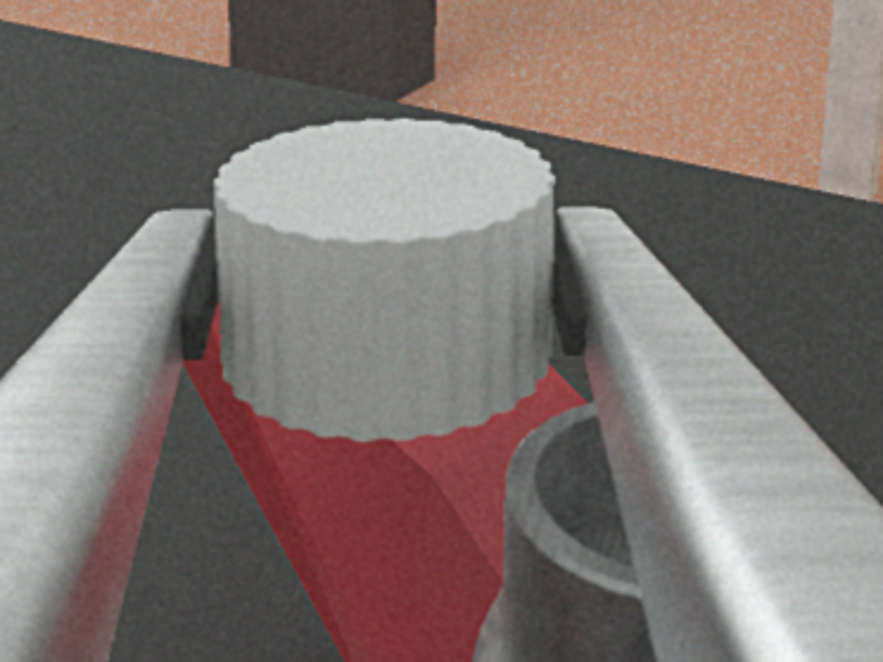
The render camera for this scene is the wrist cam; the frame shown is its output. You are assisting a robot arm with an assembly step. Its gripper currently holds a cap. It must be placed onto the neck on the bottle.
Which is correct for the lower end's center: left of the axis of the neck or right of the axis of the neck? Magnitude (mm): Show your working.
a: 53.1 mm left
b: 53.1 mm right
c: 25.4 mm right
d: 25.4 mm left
Lower end at x=387, y=348, neck at x=664, y=483
Gap along the axis ≈ 1.8 mm
Pushed straight on, it lands at x=387, y=365
Its miss has a component of 279.4 px left
Scale that way ≈ 11.0 px/mm
Offset = 279.4 / 11.0 = 25.4 mm
=> d
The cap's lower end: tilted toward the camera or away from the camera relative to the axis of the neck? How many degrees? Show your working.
If it were straight, the cap would be seen about 60° from end-on
It's seen about 62° from end-on
Its top leans 62 - 60 = 2° away from the camera, so its lower end points toward the camera
=> Toward, 2 degrees
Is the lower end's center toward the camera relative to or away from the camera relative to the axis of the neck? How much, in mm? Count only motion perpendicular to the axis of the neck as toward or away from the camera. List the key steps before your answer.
Lower end at x=387, y=348, neck at x=664, y=483
Gap along the axis ≈ 1.8 mm
Pushed straight on, it lands at x=387, y=365
Its miss has a component of 103.2 px away from the camera
Scale that way ≈ 6.36 px/mm
Offset = 103.2 / 6.36 = 16.2 mm
=> Away, 16.2 mm
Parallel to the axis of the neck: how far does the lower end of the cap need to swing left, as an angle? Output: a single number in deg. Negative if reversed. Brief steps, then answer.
Lower end at x=387, y=348
10 mm back along its center line: x=386, y=252
If it were straight, that would be at x=387, y=254
The difference has a component of 2.1 px left
At about 10.37 px/mm, that's 2.1 / 10.37 = 0.2 mm
Its top leans asin(0.2 / 10) = 1° that way, so its lower end points right
=> 1
